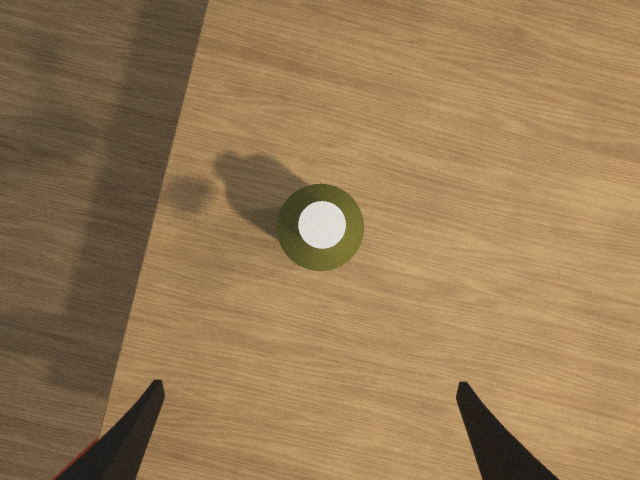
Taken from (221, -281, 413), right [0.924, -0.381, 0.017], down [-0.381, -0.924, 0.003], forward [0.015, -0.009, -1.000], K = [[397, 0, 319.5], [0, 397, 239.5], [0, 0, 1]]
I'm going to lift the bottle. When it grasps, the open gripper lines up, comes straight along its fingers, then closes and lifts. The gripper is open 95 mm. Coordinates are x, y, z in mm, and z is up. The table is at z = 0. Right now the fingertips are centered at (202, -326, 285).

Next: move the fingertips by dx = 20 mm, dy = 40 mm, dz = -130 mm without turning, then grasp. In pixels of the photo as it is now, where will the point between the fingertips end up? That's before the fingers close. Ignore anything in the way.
(317, 244)

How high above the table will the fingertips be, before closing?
155 mm

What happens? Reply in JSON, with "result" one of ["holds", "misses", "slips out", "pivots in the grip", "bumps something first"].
{"result": "slips out"}
